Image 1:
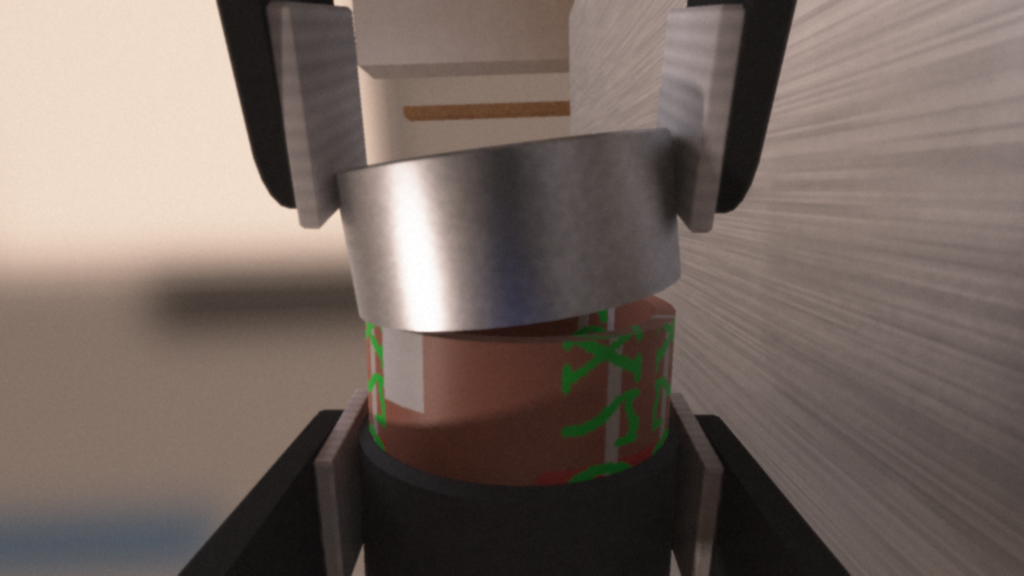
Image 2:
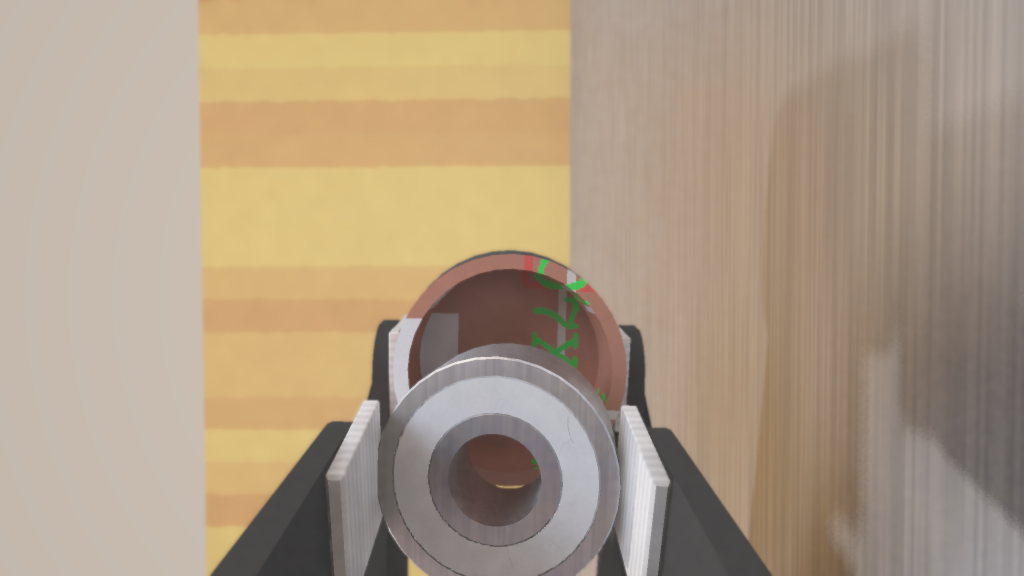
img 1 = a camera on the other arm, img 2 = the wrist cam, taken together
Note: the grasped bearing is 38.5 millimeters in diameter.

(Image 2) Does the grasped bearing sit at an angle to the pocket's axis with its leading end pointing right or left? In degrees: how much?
8 deg right
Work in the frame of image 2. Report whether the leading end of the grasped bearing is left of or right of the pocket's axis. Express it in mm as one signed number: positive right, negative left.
-0.5
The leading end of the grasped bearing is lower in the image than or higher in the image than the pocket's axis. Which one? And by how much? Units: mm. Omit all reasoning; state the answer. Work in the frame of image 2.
13.3 mm lower
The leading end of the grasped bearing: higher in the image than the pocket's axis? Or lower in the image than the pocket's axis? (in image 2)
lower
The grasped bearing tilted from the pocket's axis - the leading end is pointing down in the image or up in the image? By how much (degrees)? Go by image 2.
1 deg up
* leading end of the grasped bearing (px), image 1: [518, 285]
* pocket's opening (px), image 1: [520, 302]
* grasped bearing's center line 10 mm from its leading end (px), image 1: [508, 203]
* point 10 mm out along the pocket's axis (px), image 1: [520, 234]
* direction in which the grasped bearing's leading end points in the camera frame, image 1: [0.13, 0.97, 0.20]
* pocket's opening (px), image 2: [510, 371]
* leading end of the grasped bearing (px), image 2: [507, 448]
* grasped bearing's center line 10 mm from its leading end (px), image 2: [499, 467]
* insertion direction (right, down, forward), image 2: [-0.02, -0.04, 1.00]
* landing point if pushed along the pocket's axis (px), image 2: [507, 441]
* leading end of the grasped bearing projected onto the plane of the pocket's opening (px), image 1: [518, 324]
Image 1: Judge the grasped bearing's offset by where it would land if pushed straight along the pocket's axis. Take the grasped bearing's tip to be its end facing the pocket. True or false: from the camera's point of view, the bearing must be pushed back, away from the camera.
True
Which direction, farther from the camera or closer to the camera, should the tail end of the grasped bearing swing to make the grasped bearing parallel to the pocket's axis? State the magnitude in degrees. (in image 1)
1 deg farther
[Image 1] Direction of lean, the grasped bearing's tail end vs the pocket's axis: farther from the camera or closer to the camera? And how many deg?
1 deg closer
